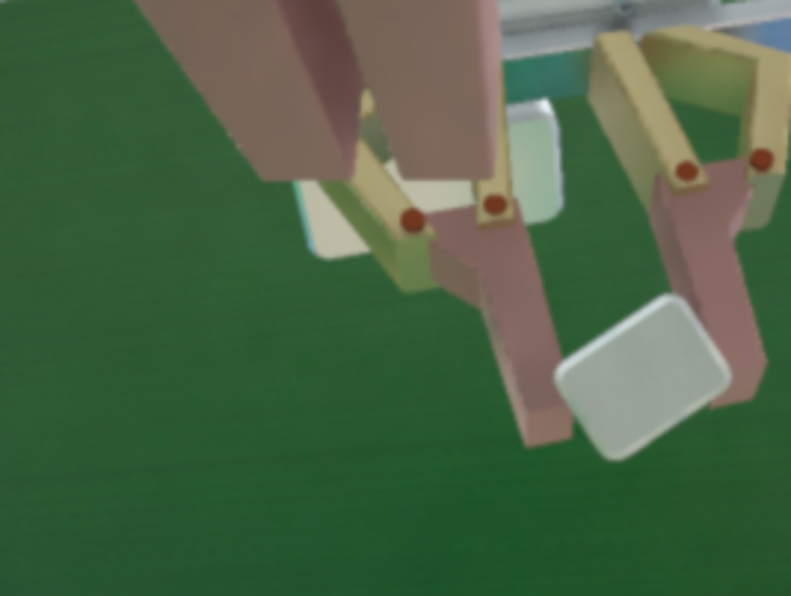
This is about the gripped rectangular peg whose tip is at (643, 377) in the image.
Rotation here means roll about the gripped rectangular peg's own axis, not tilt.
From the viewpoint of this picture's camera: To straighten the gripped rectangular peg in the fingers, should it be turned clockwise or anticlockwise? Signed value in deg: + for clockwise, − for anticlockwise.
+22
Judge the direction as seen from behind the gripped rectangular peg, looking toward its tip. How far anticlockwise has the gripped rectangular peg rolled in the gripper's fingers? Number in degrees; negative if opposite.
-22
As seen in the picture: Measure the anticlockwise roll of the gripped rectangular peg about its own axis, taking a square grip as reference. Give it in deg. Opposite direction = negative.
+22
